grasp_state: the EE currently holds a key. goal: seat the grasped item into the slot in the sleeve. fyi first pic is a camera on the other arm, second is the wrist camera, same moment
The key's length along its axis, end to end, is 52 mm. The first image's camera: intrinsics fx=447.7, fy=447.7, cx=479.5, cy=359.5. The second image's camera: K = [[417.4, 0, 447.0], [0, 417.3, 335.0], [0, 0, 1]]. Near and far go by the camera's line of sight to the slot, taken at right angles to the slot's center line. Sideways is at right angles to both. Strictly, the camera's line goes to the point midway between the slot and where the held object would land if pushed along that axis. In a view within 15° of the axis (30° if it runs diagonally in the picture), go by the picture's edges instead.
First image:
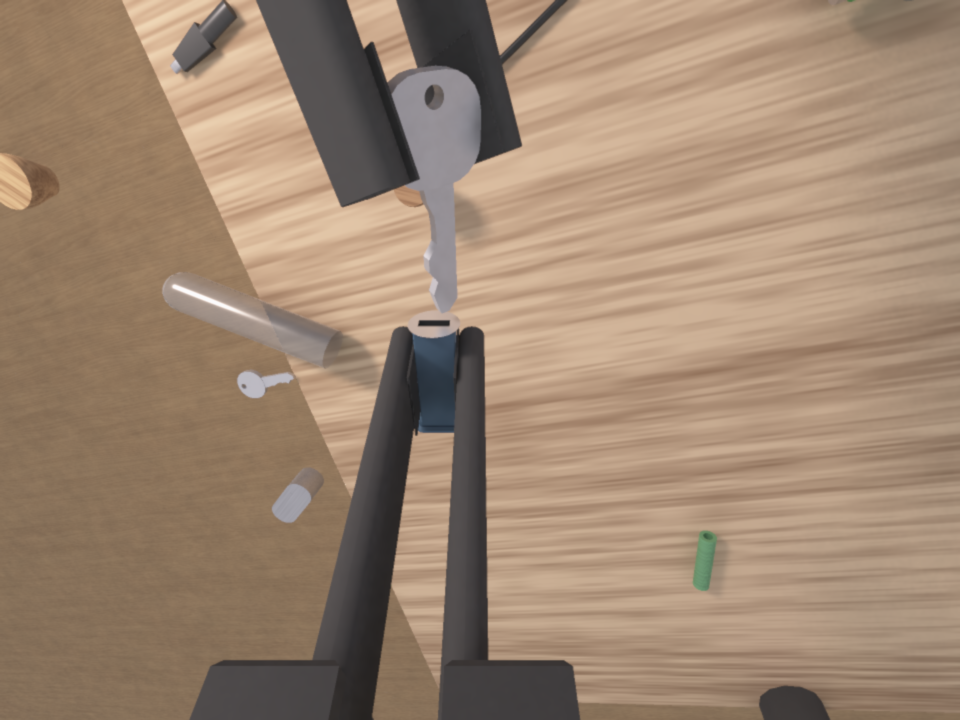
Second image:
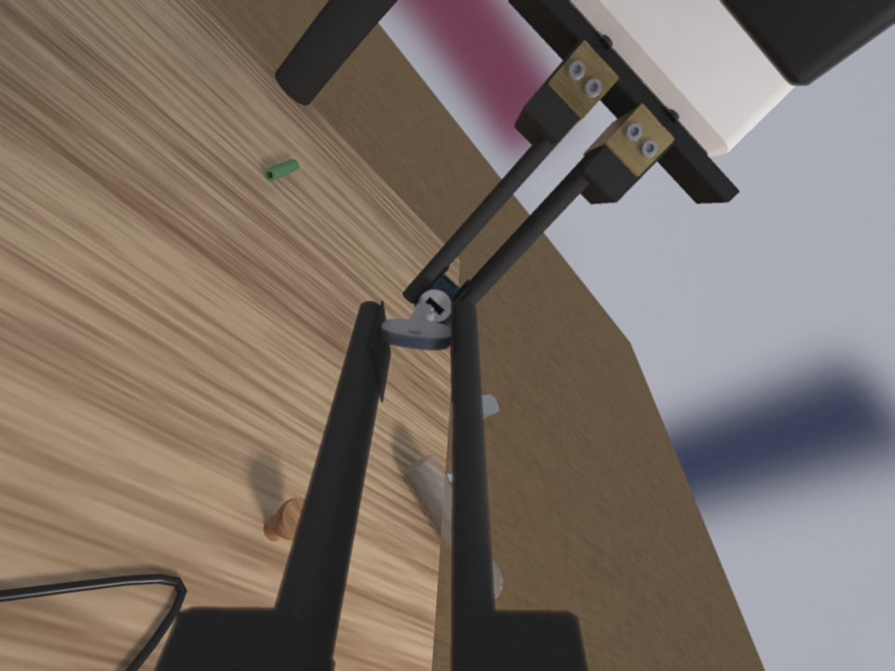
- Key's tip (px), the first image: (443, 309)
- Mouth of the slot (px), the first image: (434, 323)
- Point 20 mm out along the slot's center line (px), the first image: (428, 247)
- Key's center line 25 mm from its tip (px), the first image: (437, 215)
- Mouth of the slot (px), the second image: (434, 306)
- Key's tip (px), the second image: (426, 307)
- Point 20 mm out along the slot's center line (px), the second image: (427, 321)
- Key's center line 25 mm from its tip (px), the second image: (421, 321)
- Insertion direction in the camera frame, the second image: [0.10, -0.34, 0.93]
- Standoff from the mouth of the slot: 3.1 mm
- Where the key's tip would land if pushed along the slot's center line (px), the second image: (427, 305)
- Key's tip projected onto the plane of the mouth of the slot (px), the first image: (443, 320)
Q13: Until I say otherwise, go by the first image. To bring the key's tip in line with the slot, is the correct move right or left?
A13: Left
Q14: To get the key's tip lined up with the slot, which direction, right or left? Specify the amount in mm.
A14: 2.5 mm left
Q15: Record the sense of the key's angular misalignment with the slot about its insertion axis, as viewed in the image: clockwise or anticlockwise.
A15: anticlockwise
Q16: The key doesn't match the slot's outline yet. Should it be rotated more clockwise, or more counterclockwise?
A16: It should be rotated more clockwise.
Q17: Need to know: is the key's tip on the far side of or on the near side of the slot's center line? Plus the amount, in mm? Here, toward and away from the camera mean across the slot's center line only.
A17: 1.4 mm to the far side
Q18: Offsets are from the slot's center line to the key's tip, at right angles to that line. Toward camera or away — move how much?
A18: 1.4 mm toward the camera.
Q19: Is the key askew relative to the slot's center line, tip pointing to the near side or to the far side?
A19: Far side
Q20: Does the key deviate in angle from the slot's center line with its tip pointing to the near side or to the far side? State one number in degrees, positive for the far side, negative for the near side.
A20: 7
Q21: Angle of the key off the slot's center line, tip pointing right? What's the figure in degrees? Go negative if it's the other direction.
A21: 0
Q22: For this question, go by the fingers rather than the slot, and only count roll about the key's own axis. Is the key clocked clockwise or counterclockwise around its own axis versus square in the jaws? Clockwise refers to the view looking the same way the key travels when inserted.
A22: Clockwise
